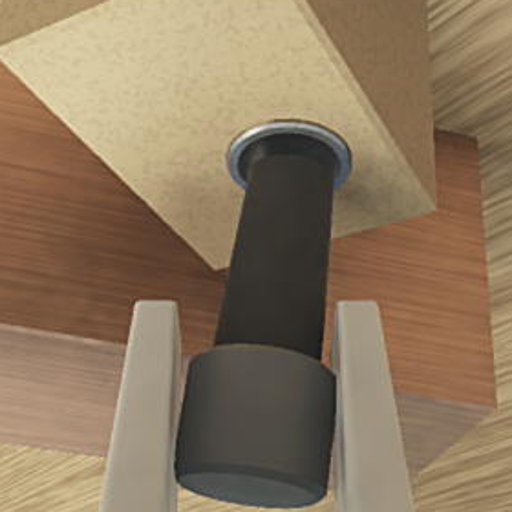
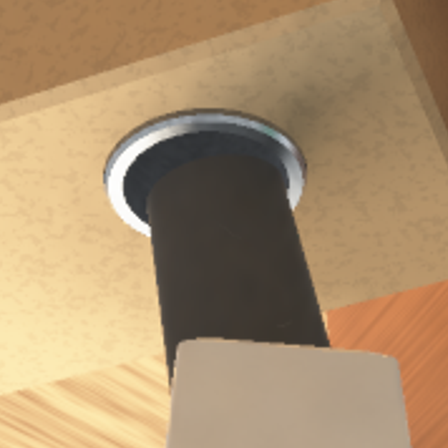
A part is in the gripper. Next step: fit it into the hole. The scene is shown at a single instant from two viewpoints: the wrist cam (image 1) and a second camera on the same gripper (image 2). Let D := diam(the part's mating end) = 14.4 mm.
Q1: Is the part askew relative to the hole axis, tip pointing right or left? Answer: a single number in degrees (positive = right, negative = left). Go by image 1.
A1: 6
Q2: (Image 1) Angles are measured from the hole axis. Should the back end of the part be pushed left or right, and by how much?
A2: Right, 6°
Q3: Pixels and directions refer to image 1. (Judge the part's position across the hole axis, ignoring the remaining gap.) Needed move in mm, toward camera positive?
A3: 1 mm
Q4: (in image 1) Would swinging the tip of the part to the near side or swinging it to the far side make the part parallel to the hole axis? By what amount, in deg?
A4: 8° to the far side
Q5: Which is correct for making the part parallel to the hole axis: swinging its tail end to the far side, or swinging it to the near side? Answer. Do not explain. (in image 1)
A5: near side
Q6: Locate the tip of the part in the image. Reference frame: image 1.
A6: (291, 177)
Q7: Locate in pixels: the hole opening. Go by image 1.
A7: (288, 167)
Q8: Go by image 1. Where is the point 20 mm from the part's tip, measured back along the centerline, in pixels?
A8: (273, 306)
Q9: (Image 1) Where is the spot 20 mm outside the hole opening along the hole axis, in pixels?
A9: (284, 287)
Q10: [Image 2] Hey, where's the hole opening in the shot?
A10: (206, 187)
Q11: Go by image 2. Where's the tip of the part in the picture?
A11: (215, 194)
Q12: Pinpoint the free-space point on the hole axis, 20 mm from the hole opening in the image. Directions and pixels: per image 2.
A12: (215, 379)
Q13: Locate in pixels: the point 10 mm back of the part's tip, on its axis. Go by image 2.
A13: (235, 294)
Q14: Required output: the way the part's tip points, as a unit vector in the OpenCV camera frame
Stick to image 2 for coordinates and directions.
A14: [-0.18, -0.92, 0.36]
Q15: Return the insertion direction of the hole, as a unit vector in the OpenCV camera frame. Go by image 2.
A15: [-0.05, -0.88, 0.47]
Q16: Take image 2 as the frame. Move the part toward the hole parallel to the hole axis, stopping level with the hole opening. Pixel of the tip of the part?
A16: (214, 184)
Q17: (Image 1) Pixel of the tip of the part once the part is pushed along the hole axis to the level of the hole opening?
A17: (292, 170)
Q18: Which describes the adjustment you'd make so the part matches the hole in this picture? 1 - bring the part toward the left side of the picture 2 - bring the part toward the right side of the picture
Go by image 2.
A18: 1
